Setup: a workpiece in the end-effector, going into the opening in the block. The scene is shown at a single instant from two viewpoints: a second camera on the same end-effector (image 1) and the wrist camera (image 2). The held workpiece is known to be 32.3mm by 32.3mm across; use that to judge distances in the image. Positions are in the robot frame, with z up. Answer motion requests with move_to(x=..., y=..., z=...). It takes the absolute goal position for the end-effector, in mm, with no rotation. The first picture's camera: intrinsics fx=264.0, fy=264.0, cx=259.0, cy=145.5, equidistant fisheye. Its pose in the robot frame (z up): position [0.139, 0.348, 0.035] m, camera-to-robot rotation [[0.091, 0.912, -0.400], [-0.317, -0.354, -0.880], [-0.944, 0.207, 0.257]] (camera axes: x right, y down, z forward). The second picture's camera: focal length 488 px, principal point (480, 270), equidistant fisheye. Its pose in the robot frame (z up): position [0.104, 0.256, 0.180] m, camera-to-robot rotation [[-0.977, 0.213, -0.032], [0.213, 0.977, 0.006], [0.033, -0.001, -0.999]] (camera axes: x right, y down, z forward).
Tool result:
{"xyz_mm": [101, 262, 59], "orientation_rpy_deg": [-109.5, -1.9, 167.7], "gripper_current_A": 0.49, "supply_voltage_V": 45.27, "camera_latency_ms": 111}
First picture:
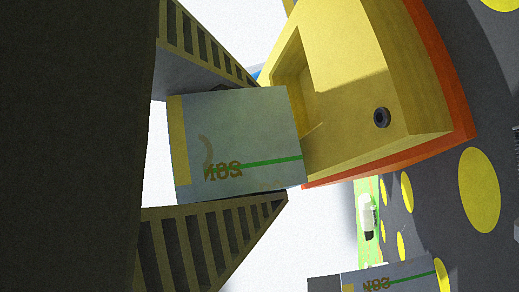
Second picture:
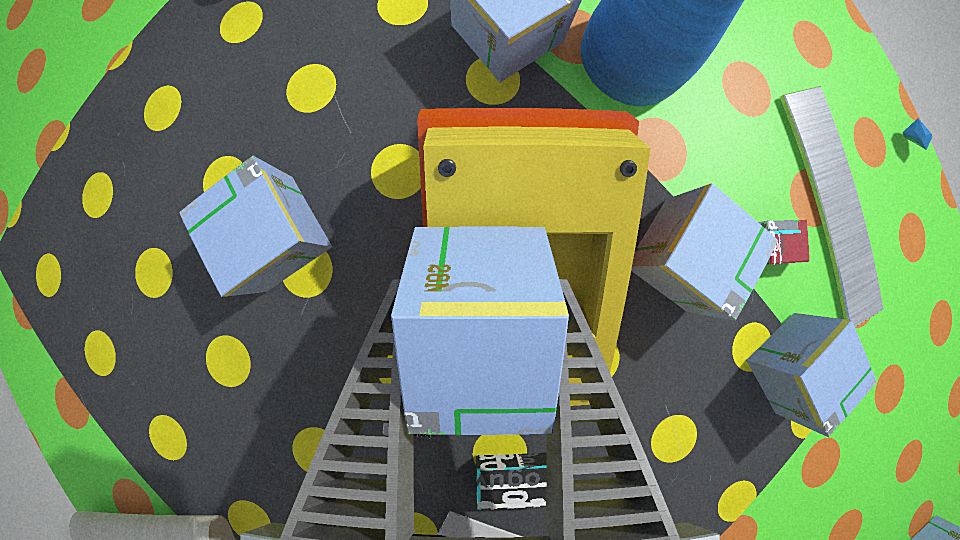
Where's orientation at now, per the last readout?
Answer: [-109.5, -1.9, 167.7]

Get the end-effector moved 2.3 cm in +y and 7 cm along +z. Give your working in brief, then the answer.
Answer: Now at [101, 262, 59]
Move by [0, 23, 70]
x: 101 + 0 = 101
y: 262 + 23 = 285
z: 59 + 70 = 129
=> move_to(x=101, y=285, z=129)
